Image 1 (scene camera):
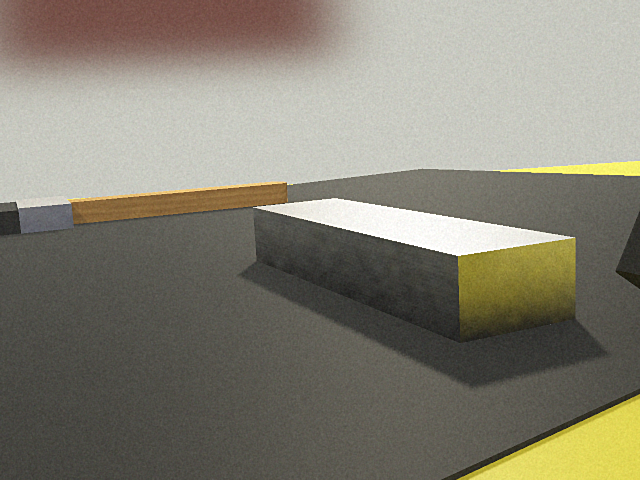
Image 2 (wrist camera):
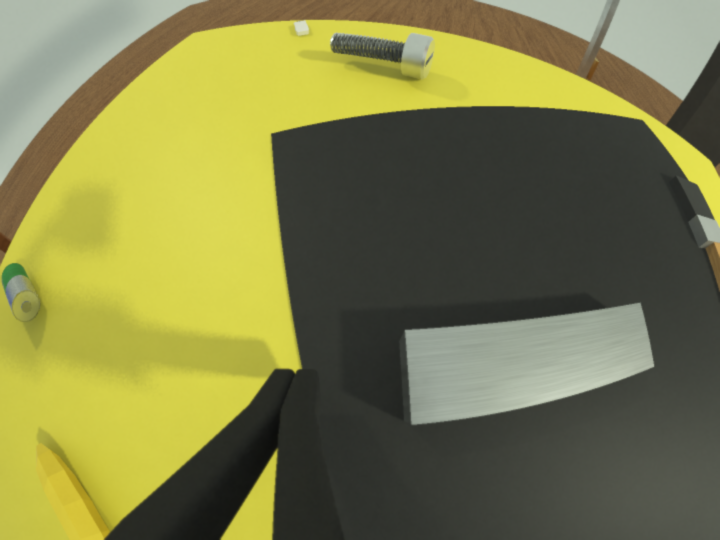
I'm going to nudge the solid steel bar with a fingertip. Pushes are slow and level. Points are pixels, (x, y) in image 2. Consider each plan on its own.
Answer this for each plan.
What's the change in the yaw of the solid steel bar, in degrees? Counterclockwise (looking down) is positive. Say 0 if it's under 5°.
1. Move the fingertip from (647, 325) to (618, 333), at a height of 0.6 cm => 0
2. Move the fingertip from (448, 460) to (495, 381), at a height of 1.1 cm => -14
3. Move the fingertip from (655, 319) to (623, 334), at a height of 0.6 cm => 0
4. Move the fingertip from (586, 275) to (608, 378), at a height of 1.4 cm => -35
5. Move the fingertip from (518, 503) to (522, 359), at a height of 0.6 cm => -17
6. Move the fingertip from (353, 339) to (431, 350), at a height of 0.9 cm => 0
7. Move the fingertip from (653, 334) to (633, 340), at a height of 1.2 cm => 0
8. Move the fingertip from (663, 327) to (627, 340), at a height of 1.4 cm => 0
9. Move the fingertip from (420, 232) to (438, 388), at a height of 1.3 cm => 25
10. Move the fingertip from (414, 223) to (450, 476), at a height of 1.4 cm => 46
